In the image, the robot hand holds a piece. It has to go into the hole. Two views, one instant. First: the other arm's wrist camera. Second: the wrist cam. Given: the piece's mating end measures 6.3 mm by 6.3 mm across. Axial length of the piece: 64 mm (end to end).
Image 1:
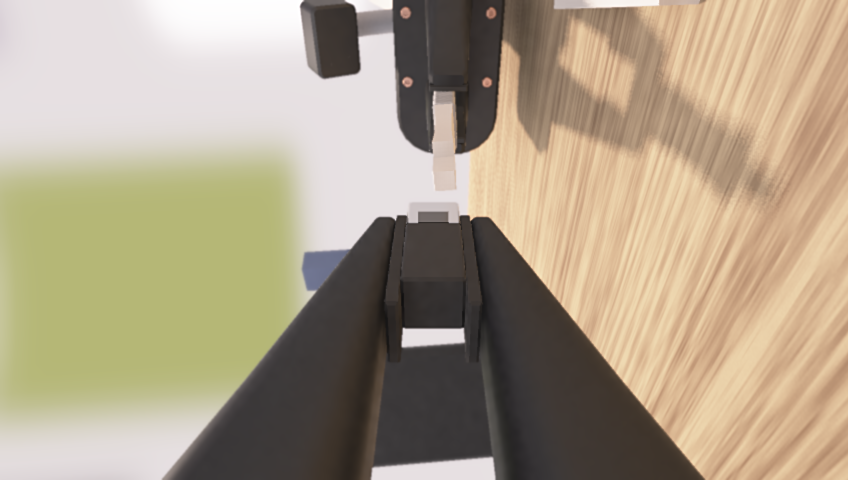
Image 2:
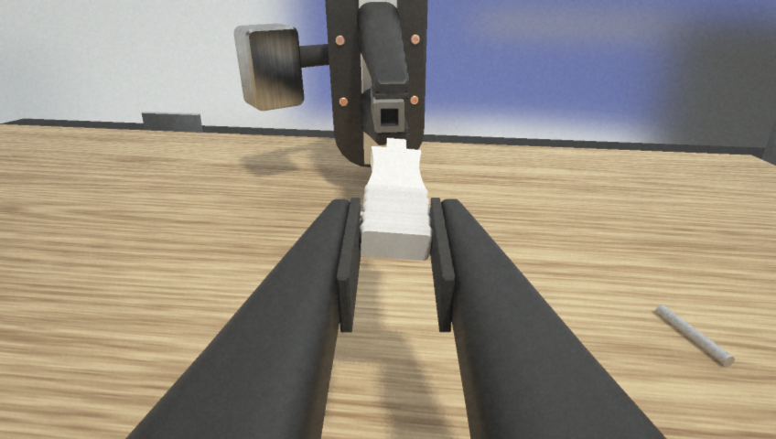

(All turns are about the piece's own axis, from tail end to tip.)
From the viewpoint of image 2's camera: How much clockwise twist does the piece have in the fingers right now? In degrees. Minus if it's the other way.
5.0
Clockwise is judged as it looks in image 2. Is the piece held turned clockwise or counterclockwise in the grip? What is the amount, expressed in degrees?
5.0° clockwise
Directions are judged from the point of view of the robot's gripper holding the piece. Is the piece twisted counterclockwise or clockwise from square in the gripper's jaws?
clockwise
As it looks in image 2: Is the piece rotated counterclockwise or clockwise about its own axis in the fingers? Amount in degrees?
5.0° clockwise
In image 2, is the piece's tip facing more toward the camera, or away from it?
away
